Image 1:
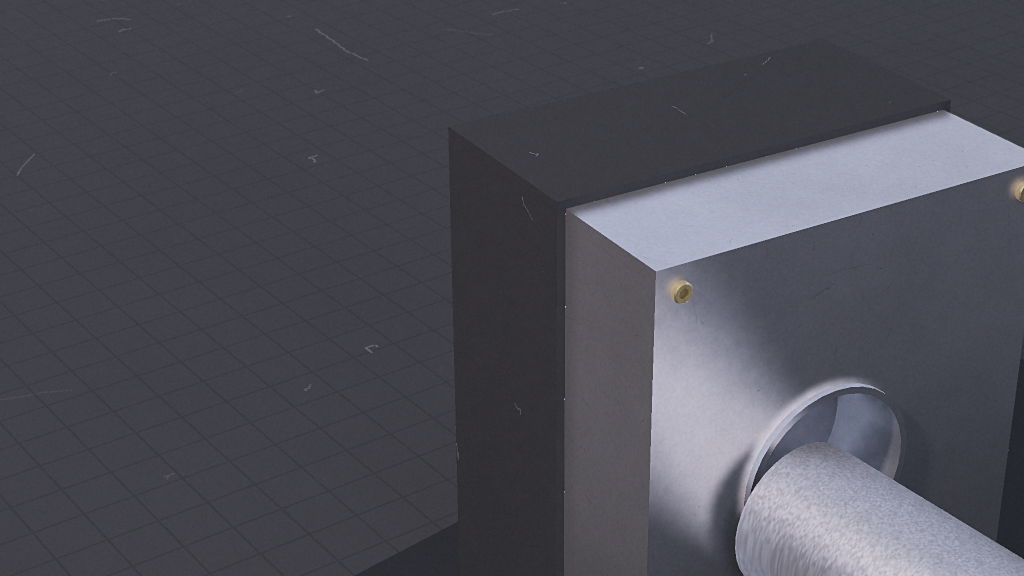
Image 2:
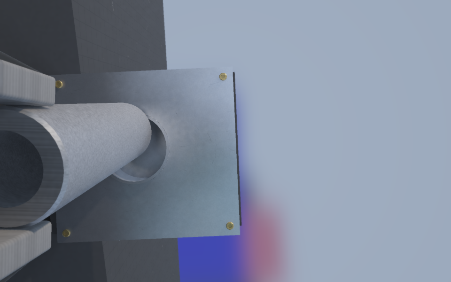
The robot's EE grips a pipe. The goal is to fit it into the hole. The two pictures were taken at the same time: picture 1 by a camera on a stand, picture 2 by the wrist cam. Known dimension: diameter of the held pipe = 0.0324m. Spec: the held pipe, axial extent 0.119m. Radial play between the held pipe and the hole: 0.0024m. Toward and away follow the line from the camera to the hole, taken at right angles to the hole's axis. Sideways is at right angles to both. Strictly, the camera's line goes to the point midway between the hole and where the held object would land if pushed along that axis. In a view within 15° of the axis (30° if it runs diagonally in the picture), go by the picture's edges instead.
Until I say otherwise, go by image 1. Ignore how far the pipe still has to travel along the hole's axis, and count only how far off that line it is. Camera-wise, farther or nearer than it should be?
Nearer
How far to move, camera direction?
3 mm away from the camera.
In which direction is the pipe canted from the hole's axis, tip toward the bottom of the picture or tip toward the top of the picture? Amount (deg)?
down, 4°
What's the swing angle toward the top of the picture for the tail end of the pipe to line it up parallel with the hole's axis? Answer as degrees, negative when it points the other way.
-4
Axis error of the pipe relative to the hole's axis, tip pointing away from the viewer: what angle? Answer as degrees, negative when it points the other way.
-3
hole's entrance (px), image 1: (829,476)
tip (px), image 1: (796,515)
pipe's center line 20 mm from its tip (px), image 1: (867,561)
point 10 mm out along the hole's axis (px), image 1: (861,500)
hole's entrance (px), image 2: (133,148)
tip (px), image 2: (122,132)
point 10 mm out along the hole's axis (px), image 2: (128,148)
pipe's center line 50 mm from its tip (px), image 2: (92,141)
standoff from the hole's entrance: 2 mm
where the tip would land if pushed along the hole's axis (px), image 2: (123,132)
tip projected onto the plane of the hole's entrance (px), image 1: (791,511)
